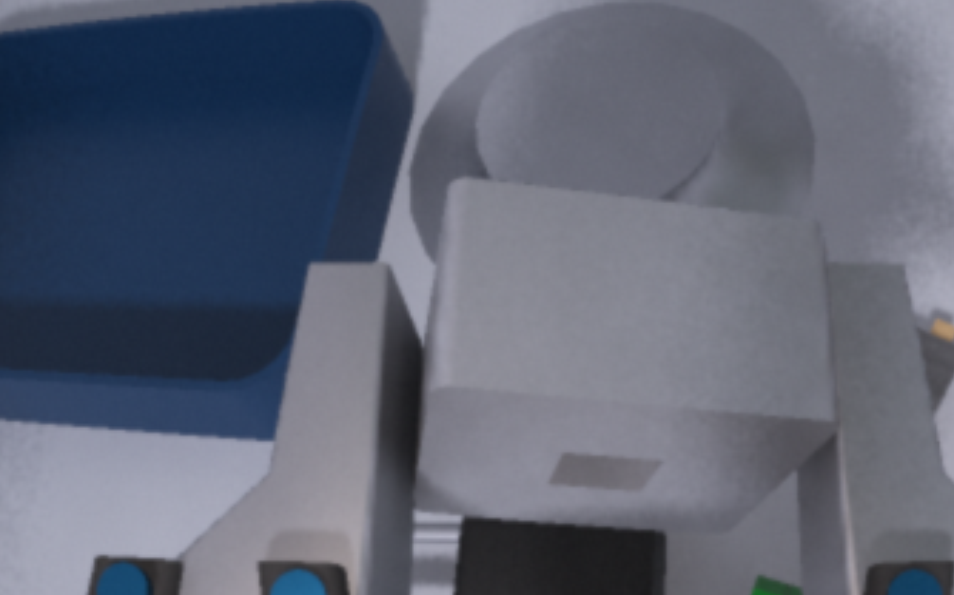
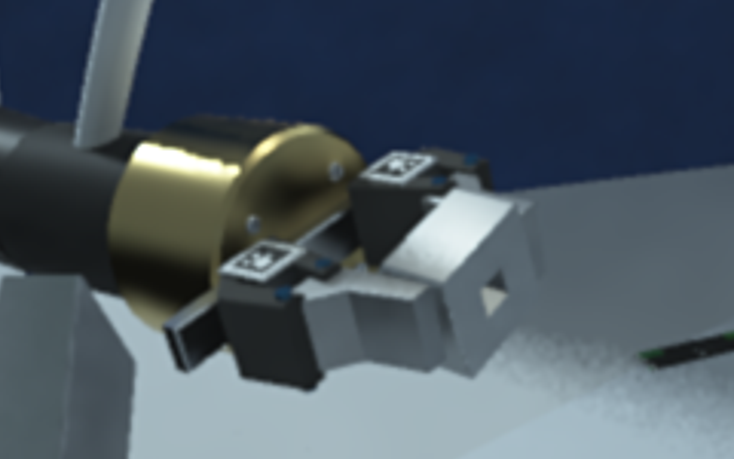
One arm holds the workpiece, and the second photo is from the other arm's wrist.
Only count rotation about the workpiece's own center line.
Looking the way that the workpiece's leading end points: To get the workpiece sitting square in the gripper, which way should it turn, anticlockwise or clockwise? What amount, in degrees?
Anticlockwise, 12 degrees
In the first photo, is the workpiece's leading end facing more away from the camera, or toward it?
Away
